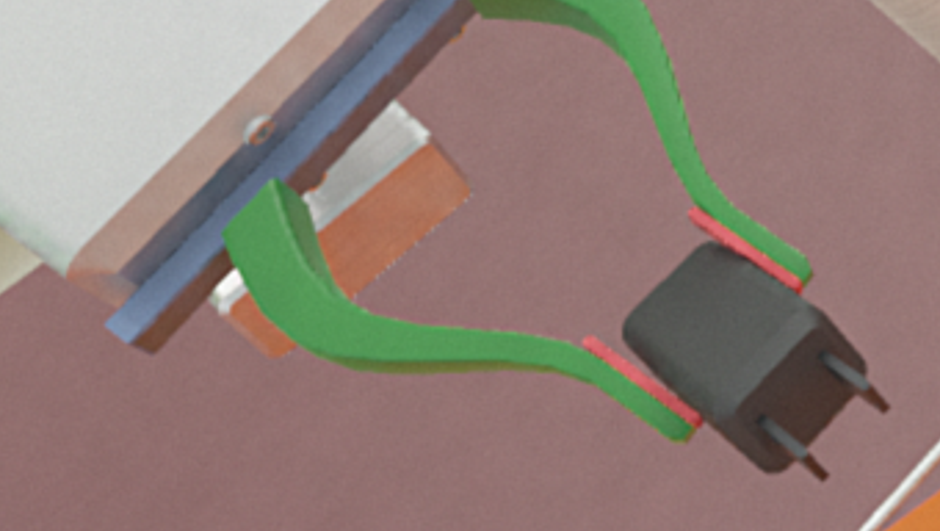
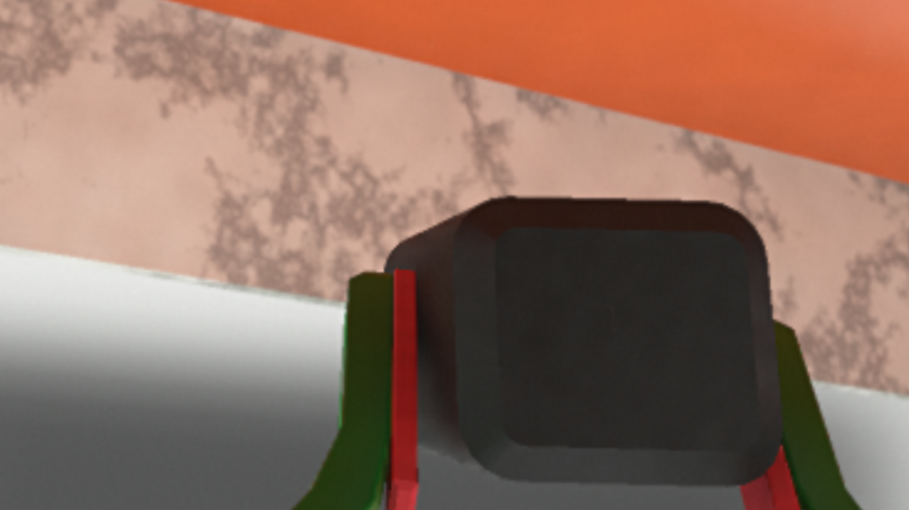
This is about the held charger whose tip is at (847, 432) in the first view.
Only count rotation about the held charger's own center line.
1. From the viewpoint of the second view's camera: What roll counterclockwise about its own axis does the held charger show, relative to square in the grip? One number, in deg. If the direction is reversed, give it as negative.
5.5

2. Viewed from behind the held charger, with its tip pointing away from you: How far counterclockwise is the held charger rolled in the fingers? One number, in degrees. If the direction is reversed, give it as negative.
5.5

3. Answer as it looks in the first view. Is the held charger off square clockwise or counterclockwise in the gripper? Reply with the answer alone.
clockwise

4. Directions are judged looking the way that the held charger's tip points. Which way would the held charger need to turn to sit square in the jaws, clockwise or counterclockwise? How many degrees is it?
clockwise, 5.5 deg

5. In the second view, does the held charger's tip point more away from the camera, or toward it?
away
